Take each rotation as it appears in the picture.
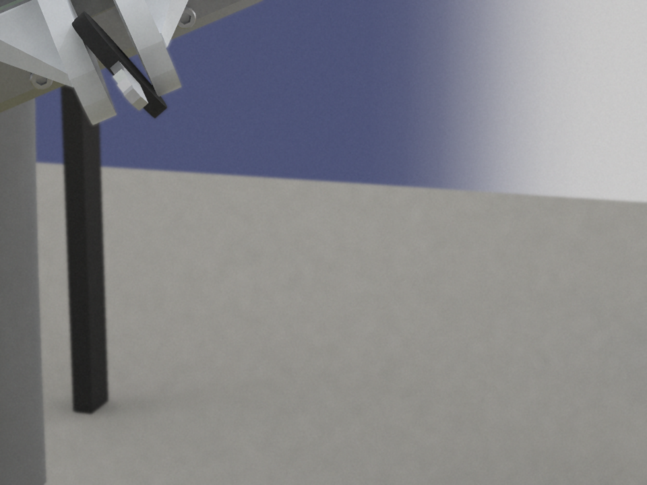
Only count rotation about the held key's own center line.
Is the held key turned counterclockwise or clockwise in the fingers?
counterclockwise

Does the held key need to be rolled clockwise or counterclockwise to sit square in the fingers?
clockwise
